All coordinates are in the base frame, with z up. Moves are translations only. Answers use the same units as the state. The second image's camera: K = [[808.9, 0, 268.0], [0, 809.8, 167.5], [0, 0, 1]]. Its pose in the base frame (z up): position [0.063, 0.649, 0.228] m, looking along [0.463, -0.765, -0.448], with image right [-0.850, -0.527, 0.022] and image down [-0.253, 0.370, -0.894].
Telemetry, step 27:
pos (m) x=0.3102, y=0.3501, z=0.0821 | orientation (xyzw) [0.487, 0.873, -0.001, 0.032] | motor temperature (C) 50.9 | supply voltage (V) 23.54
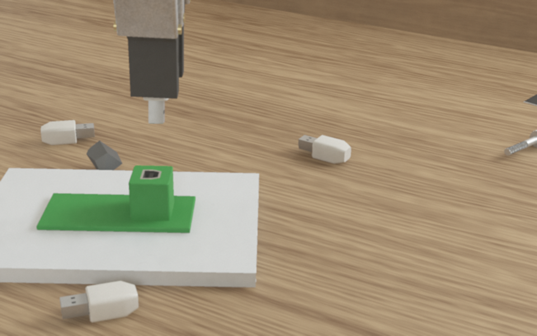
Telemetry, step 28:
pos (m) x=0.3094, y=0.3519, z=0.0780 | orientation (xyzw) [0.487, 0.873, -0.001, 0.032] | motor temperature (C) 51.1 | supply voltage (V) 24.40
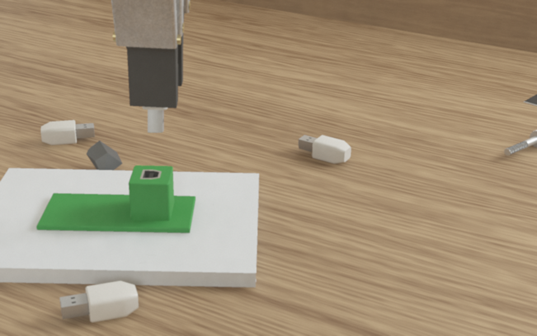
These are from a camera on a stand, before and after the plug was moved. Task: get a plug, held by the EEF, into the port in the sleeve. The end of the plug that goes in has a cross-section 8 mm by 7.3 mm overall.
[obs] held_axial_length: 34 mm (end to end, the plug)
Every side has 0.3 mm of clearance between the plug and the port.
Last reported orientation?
[0.487, 0.873, -0.001, 0.032]
